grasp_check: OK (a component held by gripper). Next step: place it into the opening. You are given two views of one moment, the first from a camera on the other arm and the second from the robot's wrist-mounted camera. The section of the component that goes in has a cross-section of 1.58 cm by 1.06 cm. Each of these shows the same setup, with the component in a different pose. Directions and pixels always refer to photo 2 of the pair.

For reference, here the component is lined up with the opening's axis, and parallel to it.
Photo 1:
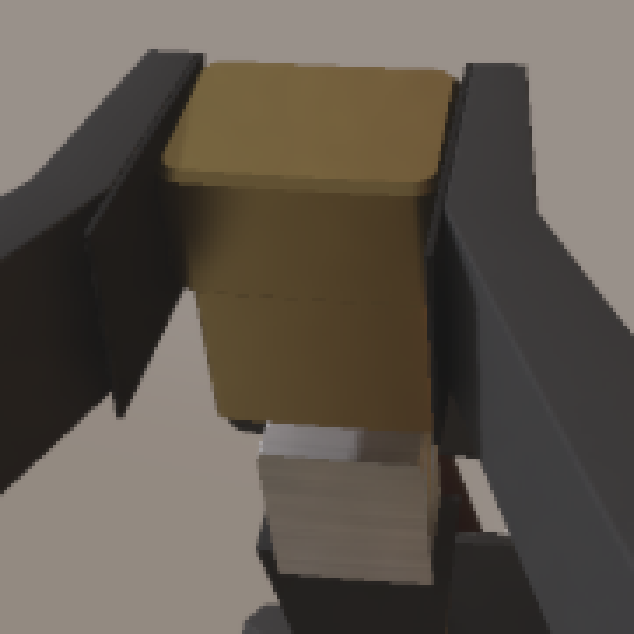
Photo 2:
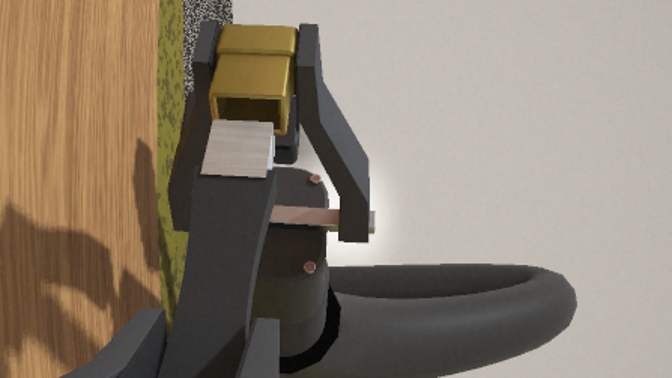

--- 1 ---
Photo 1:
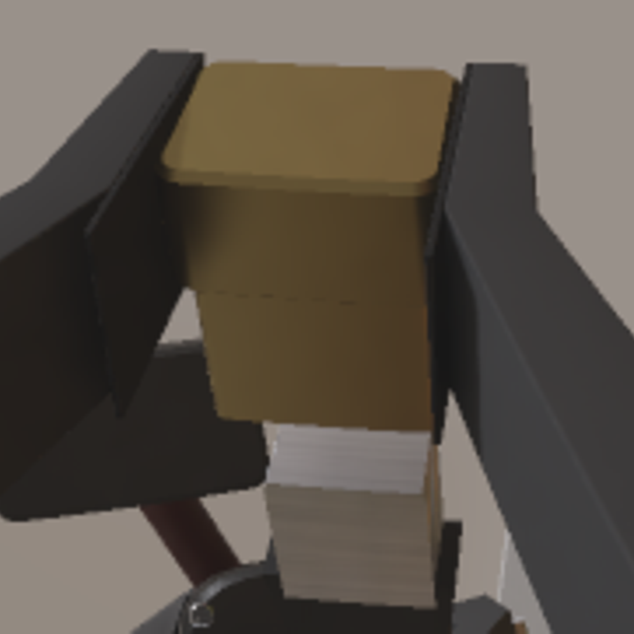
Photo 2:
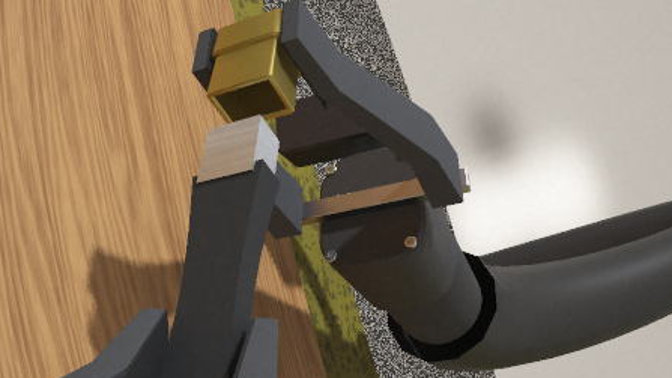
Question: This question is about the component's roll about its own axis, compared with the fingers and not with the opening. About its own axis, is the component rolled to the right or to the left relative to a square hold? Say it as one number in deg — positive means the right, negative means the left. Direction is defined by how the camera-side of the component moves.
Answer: -24.7

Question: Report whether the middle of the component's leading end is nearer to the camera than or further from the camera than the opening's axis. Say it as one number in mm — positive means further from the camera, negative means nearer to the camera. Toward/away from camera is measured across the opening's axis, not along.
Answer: -0.1

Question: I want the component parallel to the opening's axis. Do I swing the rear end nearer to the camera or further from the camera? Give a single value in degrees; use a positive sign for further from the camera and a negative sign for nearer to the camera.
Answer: 0.2

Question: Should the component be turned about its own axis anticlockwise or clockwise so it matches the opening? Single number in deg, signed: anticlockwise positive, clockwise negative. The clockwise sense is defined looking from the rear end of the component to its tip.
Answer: 0.0
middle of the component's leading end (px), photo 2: (244, 134)

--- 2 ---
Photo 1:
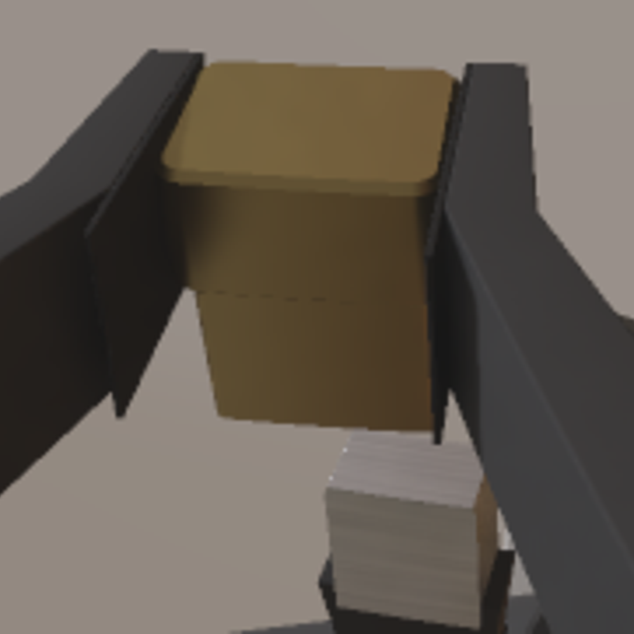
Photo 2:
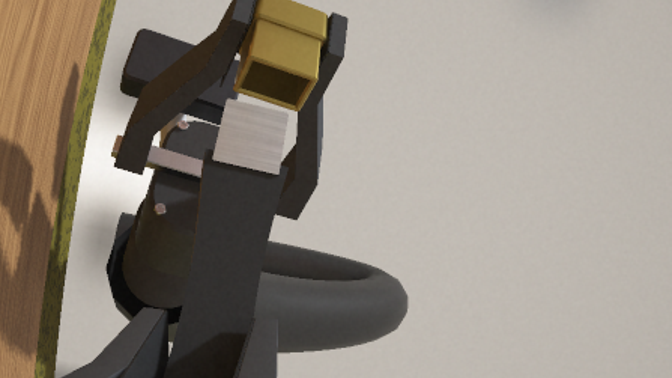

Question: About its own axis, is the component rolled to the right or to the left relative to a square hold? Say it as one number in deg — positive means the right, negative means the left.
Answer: 14.3

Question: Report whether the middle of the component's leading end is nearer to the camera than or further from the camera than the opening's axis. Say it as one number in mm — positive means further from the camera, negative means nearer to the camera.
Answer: -6.1

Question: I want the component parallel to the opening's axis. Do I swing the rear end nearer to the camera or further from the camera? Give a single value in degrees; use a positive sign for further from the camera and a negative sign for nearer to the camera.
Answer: -5.8

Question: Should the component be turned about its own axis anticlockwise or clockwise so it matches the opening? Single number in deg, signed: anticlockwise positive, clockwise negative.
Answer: -7.3
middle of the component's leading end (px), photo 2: (254, 116)

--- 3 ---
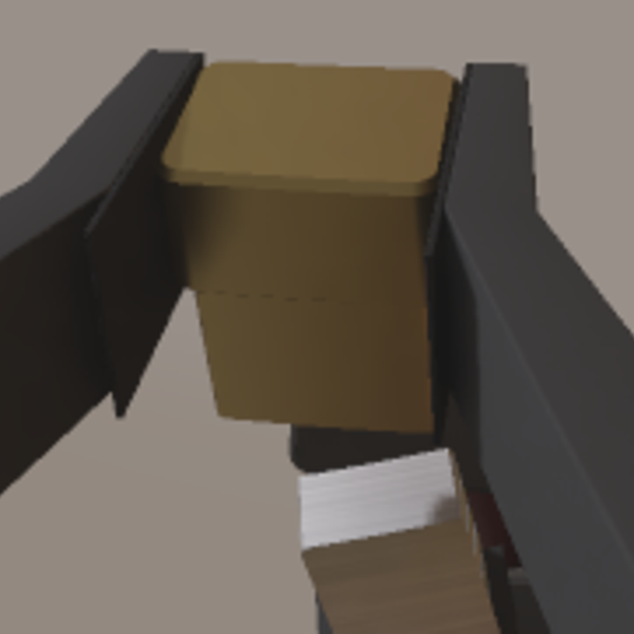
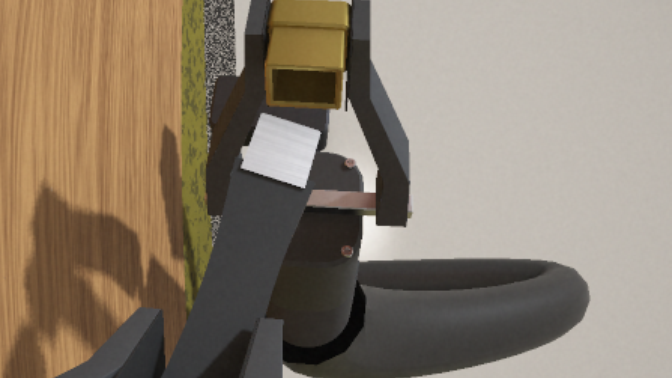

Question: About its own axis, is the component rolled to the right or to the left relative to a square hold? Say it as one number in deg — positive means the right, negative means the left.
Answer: 11.9

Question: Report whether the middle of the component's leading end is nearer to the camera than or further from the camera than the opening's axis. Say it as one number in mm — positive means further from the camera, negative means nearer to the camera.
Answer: 5.1

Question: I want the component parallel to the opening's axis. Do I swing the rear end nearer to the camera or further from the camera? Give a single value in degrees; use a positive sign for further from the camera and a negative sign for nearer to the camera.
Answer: -2.6

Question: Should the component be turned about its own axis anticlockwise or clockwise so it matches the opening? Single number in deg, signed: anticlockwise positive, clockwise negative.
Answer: 12.0
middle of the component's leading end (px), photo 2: (287, 133)
